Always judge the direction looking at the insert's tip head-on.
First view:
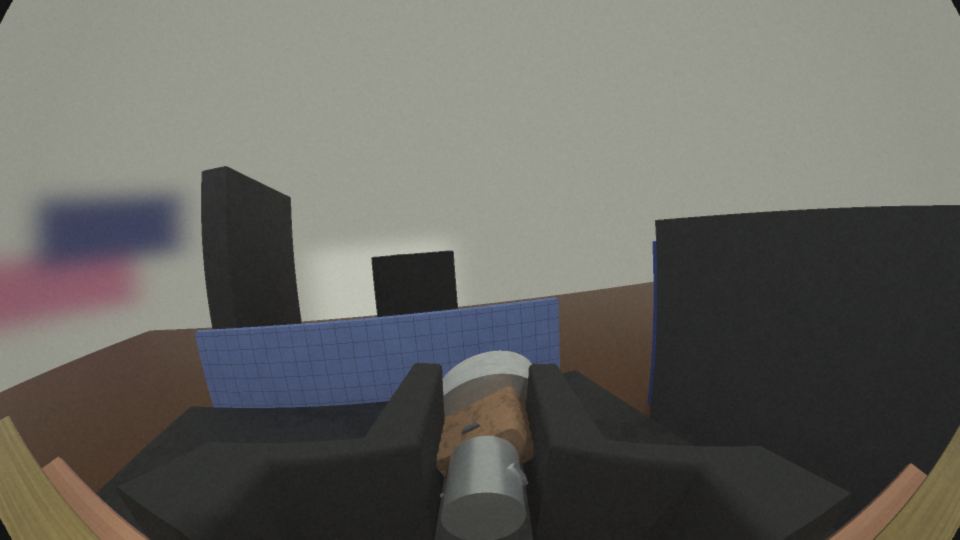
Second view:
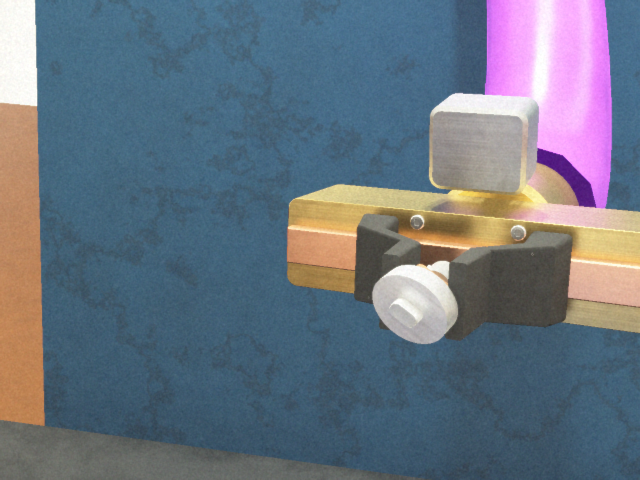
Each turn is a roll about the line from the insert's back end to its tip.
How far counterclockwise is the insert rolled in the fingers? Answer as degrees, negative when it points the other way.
-32
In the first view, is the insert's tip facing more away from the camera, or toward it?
Away
